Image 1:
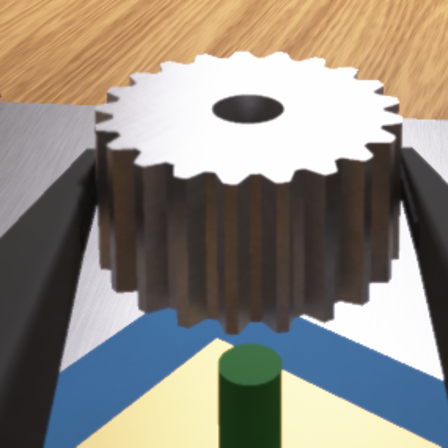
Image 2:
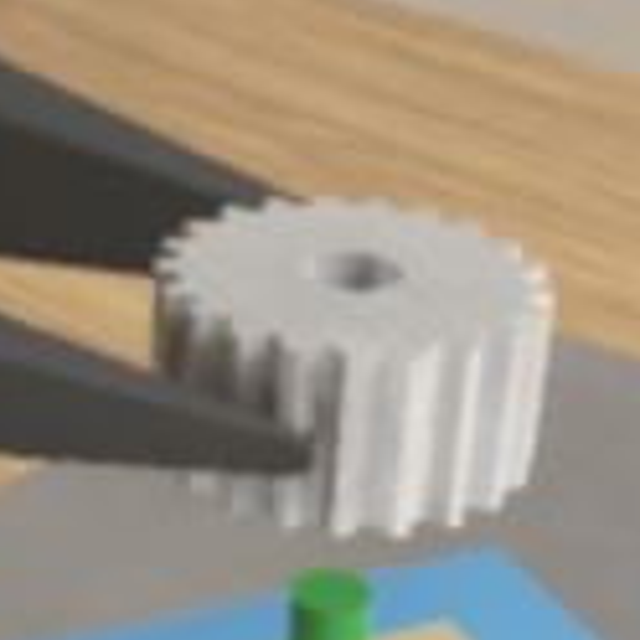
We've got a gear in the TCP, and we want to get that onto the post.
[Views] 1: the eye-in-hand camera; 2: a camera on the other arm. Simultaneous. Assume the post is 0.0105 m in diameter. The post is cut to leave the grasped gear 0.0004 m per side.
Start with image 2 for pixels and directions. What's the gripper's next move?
Shift the gear 0.8 mm to the right. Then push it straight on.
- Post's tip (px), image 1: (249, 363)
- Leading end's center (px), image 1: (248, 242)
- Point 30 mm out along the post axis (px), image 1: (248, 192)
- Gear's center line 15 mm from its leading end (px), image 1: (248, 154)
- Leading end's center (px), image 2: (339, 438)
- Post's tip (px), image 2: (332, 590)
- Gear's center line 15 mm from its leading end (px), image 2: (348, 328)
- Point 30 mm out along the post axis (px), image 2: (350, 381)
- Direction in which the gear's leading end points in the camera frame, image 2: [-0.04, 0.88, 0.48]
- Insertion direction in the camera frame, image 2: [-0.04, 0.88, 0.48]
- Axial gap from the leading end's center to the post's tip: 21.9 mm
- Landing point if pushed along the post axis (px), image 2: (326, 588)
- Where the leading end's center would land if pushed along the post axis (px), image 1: (249, 367)
